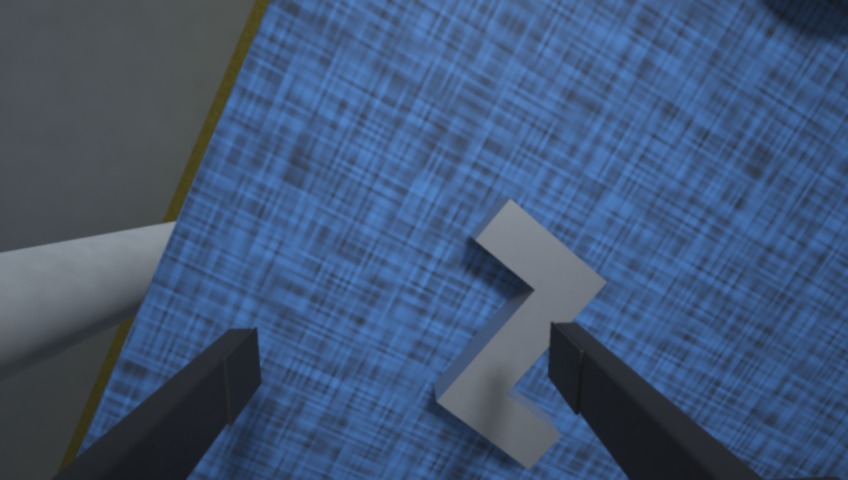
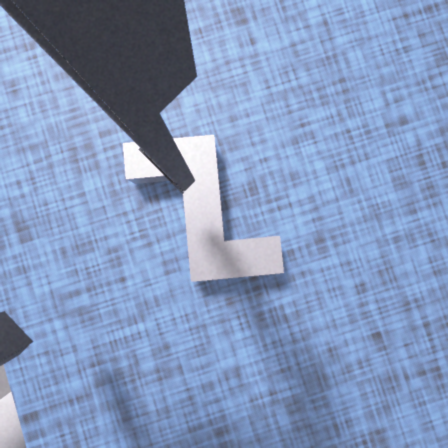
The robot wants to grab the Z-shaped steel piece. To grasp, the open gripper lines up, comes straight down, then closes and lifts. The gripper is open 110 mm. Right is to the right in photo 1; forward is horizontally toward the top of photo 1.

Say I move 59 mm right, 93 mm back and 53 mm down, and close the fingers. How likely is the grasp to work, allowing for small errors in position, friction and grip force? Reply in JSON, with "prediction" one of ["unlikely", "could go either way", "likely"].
{"prediction": "unlikely"}

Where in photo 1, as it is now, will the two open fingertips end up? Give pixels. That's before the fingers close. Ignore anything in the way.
(415, 463) and (606, 456)

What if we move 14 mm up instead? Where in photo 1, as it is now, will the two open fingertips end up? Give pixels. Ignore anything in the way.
(242, 375) and (564, 367)

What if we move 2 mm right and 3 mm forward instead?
(263, 346) and (553, 340)
